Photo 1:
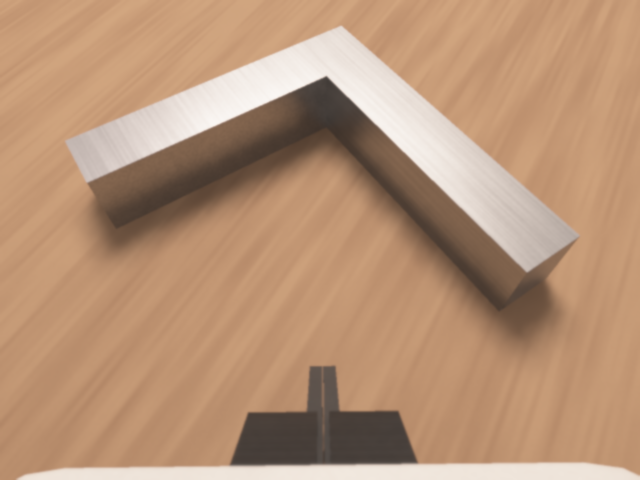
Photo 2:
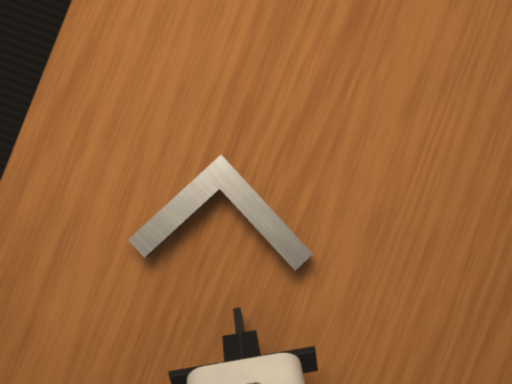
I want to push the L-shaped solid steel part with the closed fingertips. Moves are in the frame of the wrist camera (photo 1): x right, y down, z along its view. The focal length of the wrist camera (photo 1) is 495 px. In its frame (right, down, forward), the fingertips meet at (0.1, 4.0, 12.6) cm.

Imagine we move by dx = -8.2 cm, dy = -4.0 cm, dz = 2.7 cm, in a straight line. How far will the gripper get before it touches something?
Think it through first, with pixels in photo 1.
Path of the gripper's tip: (323, 397) to (56, 240)
Height above the table: 1.5 cm to 1.5 cm
Nothing is in the way.
Answer: All the way
